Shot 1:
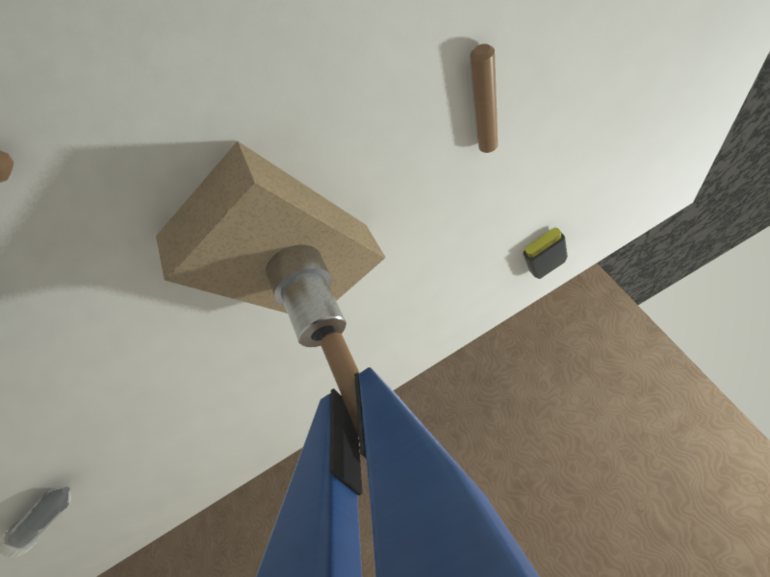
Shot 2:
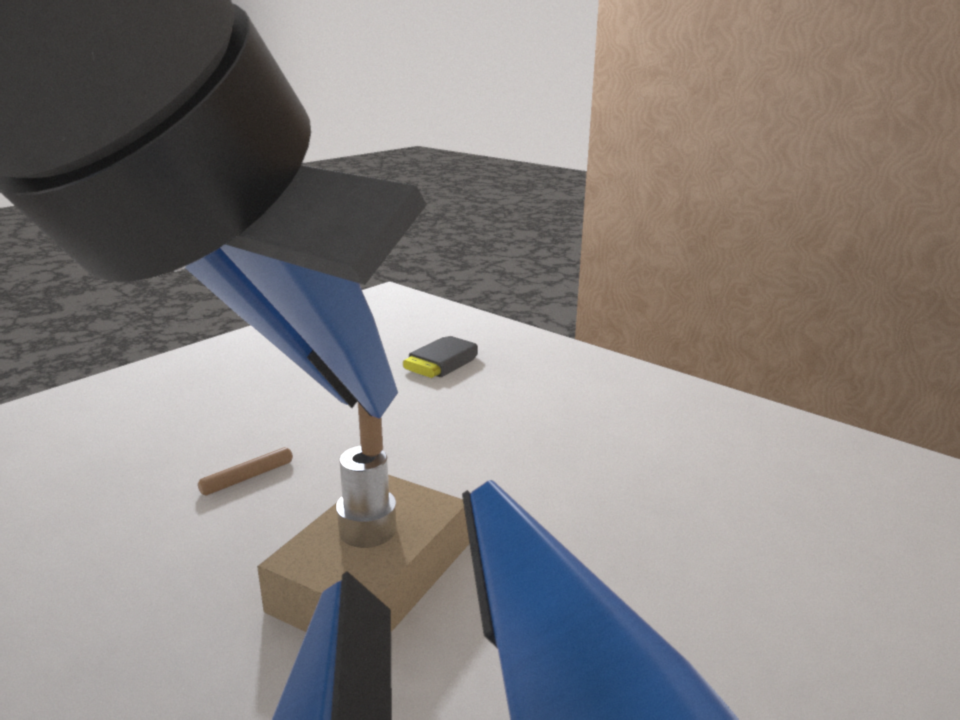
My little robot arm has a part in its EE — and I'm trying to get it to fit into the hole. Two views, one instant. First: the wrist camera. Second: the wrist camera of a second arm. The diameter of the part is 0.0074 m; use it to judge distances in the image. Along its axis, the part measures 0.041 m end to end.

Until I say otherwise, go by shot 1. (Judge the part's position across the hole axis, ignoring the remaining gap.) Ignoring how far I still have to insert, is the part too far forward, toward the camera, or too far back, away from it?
It's too far back.
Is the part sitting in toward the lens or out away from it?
out
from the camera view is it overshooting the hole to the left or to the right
to the right
